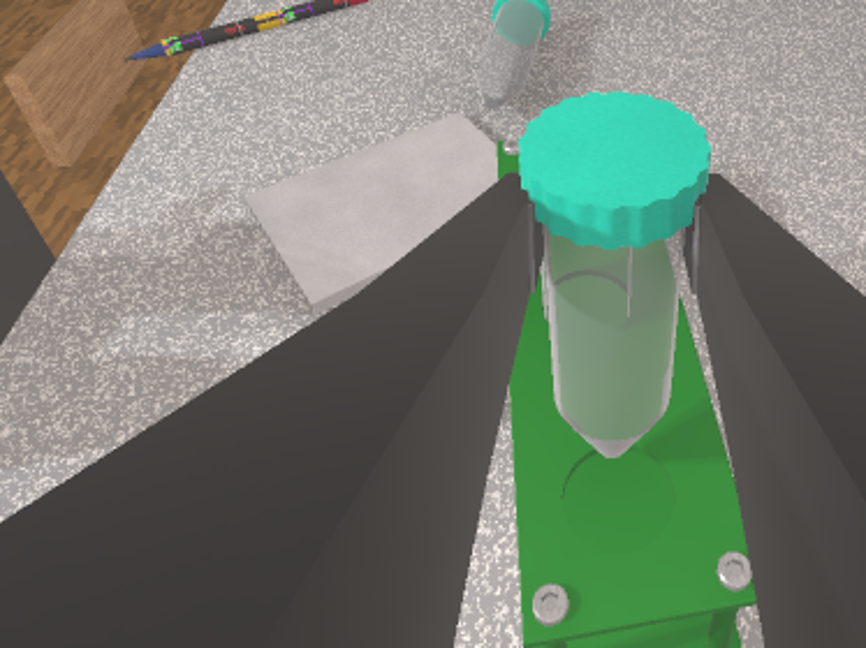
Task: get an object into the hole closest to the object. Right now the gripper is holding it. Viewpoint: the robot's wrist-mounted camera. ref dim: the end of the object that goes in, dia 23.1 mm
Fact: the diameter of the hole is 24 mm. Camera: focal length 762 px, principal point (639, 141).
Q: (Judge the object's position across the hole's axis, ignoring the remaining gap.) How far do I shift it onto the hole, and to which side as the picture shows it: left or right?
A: 1.6 mm to the right

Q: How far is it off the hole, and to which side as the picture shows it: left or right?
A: 1.6 mm to the left

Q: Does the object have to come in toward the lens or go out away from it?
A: in
